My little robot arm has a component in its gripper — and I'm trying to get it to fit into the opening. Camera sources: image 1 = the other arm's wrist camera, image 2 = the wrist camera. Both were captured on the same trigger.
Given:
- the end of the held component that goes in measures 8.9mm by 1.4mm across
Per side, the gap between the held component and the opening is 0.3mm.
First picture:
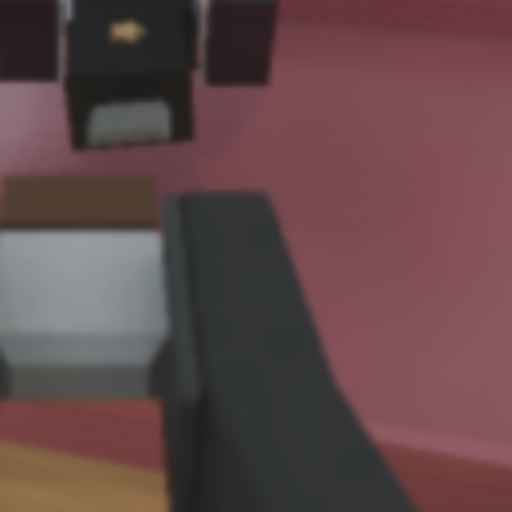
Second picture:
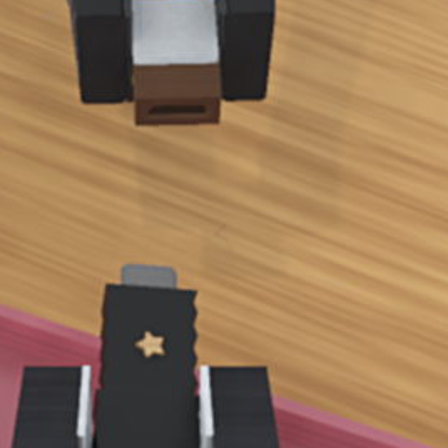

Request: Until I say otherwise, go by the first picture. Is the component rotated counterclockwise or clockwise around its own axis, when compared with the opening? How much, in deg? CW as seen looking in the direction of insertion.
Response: 7 deg clockwise
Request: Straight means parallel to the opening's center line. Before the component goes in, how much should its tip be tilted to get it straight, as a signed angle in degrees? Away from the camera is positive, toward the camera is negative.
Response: +3°
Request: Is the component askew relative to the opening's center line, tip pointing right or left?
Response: left
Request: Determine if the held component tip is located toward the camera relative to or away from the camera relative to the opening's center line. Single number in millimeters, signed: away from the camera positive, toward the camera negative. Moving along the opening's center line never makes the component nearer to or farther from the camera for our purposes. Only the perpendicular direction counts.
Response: +8
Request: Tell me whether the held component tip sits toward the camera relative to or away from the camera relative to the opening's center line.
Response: away
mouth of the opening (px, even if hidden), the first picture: x=78, y=205
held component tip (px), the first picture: x=128, y=136
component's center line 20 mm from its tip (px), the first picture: x=130, y=58
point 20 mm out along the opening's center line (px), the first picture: x=78, y=95
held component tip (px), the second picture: x=149, y=267
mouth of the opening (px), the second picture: x=177, y=111
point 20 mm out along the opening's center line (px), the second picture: x=183, y=209
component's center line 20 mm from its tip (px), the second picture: x=147, y=379
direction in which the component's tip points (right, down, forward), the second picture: [0.02, -0.89, 0.45]
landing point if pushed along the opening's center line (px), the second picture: x=144, y=145
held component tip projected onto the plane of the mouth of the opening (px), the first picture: x=136, y=278
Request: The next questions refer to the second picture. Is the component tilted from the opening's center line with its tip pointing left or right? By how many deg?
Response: 3 deg right
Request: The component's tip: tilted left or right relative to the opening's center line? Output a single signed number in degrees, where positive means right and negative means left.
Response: +3
